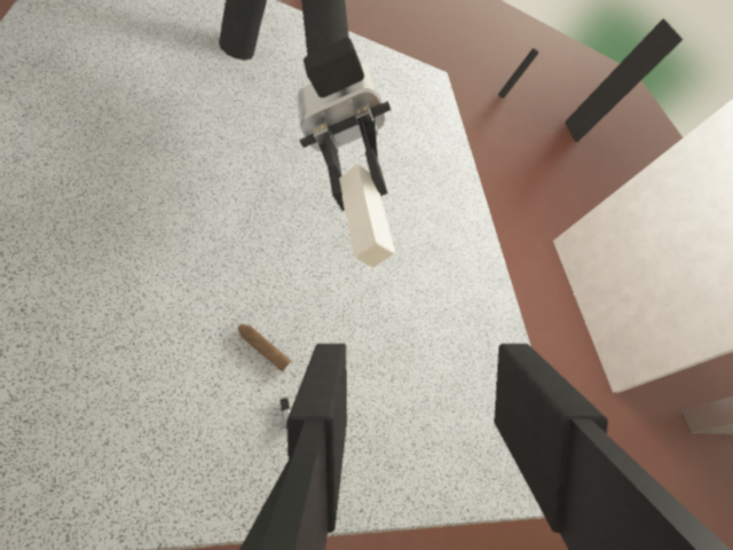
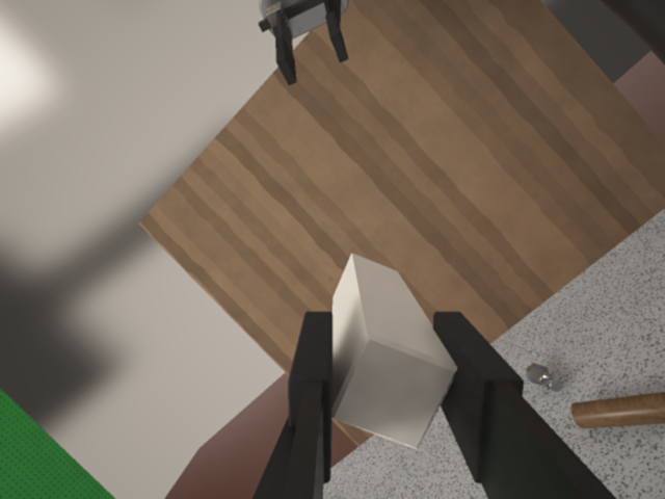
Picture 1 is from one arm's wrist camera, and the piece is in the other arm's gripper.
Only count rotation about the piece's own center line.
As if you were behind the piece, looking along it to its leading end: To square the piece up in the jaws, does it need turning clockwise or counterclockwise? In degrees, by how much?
Counterclockwise, 22°
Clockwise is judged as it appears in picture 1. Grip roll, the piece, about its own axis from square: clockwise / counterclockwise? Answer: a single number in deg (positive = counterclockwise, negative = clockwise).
22
